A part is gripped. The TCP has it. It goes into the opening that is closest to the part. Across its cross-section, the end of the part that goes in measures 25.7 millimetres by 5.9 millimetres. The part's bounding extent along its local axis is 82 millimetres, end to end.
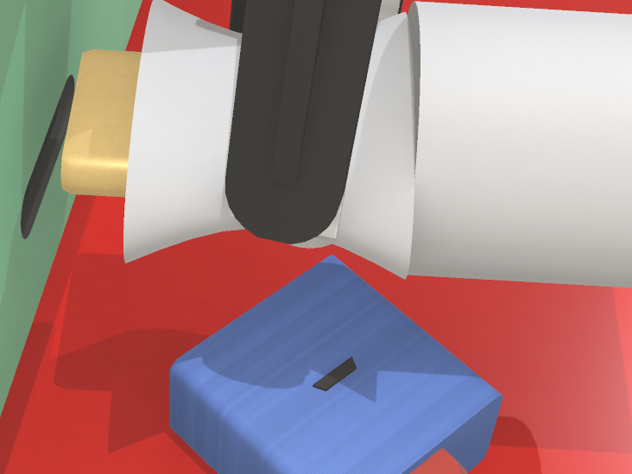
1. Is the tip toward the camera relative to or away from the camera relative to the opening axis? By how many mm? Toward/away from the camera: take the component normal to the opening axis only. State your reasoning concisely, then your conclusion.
Tip at (73, 118), opening at (49, 154)
Gap along the axis ≈ 3.5 mm
Pushed straight in, it lands at (47, 114)
Its miss has a component of 7.6 px toward the camera
Scale that way ≈ 1.69 px/mm
Offset = 7.6 / 1.69 = 4.5 mm
Final answer: Toward, 4.5 mm

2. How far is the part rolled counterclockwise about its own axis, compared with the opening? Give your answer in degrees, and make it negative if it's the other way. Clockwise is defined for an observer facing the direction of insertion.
-3

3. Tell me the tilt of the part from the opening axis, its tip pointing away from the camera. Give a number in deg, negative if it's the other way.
-4

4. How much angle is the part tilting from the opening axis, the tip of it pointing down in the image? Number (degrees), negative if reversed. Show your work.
Tip at (73, 118)
50 mm back along its center line: (456, 141)
If it were straight, that would be at (454, 176)
The difference has a component of 35.8 px up in the image
At about 7.74 px/mm, that's 35.8 / 7.74 = 4.6 mm
Its rear end leans asin(4.6 / 50) = 5° that way, so its tip points down in the image
Final answer: 5

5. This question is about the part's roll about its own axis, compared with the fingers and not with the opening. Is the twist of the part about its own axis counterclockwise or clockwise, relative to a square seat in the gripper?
Counterclockwise
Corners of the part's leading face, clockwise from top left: (83, 44), (85, 77), (62, 197), (60, 164)
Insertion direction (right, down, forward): [-0.99, -0.15, 0.05]
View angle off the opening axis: 77 degrees
